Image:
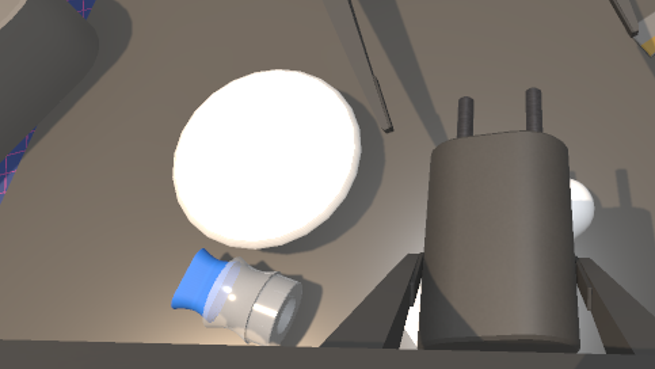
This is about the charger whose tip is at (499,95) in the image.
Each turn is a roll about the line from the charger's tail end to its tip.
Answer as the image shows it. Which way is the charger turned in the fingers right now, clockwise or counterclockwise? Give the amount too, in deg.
Counterclockwise, 17 degrees
